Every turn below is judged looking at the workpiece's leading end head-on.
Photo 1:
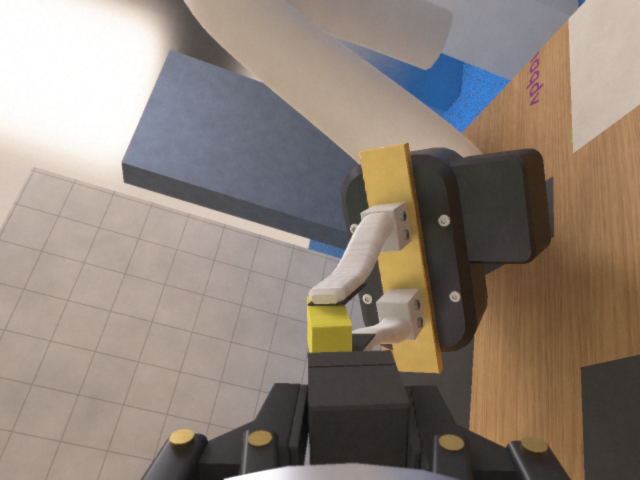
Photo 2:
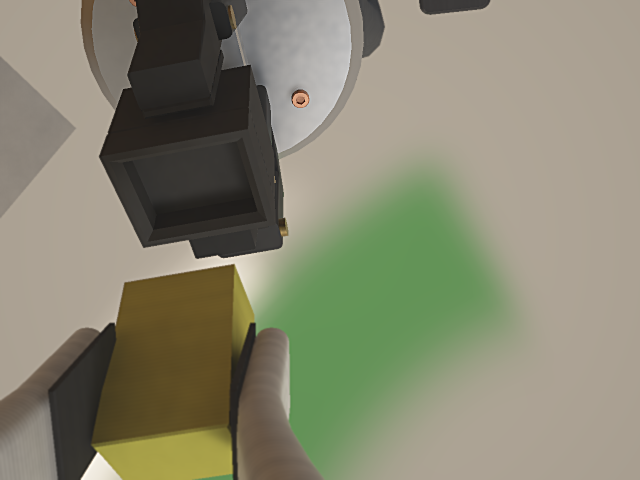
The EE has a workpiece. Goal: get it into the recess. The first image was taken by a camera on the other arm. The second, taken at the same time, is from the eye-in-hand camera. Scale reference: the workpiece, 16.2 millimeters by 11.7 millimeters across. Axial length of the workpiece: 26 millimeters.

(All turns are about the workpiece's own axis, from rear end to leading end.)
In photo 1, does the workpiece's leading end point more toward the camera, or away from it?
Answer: toward
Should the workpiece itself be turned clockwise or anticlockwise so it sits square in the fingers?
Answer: anticlockwise
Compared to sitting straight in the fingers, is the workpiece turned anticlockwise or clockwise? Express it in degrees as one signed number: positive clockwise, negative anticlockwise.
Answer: +10
